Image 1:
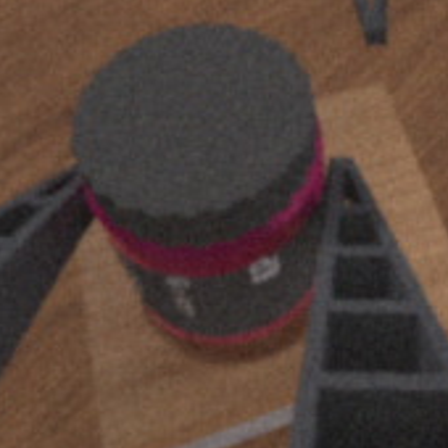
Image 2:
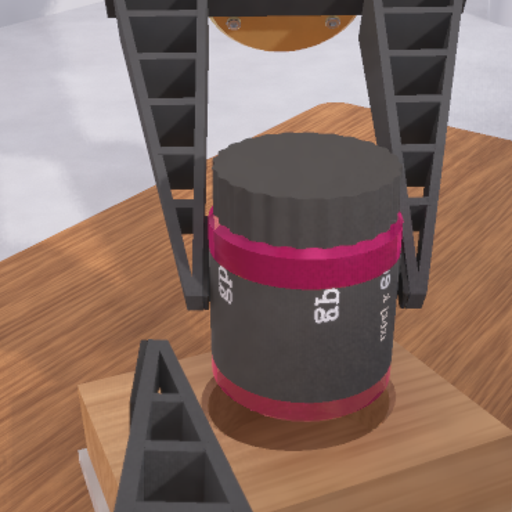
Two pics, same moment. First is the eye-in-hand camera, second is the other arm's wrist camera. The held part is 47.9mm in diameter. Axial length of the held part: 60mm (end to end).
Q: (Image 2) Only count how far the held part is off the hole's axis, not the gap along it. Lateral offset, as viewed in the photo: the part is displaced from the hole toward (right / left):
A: Right
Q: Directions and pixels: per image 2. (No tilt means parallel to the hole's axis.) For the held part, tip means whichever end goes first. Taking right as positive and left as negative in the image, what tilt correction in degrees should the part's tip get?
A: 4°
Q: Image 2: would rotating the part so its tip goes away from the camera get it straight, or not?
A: no
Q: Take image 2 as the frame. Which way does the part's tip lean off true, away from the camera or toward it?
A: Away
